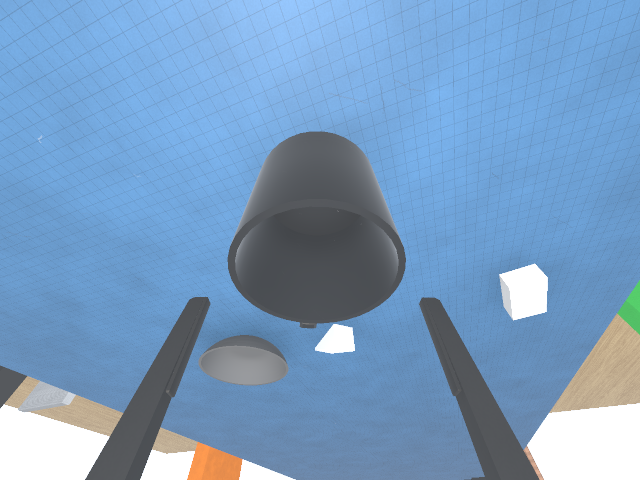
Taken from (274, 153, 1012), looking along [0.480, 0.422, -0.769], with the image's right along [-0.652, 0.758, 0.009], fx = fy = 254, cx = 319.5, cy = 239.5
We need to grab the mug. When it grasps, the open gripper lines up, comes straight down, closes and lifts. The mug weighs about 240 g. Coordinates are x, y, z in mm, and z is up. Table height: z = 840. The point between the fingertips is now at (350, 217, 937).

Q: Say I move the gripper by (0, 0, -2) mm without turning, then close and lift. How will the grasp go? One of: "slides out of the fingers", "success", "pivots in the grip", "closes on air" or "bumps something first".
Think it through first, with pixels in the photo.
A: Open fingertips: (212, 295) and (419, 296)
Their height above the table: 94 mm
Way in: clear.
Between the pads: nothing. They close 9 mm short of it.
Answer: closes on air

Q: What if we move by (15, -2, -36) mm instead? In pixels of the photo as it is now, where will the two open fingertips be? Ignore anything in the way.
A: (215, 262) and (379, 262)

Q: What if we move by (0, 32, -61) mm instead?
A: (279, 247) and (419, 248)
